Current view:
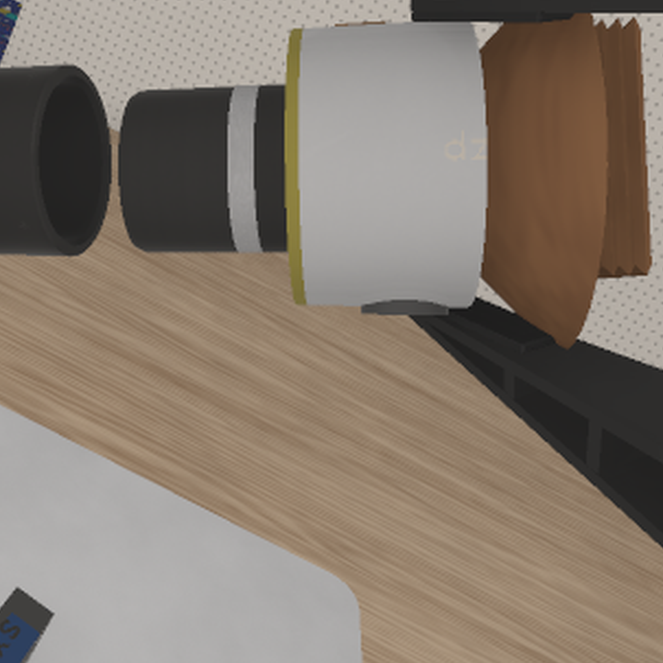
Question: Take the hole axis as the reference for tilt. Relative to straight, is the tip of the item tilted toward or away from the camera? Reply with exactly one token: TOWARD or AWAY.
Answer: TOWARD
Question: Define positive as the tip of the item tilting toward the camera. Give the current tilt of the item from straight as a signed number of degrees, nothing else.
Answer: 5
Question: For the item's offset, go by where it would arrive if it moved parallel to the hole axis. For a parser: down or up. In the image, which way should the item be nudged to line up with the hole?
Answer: up
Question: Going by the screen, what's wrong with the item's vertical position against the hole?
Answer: It's low
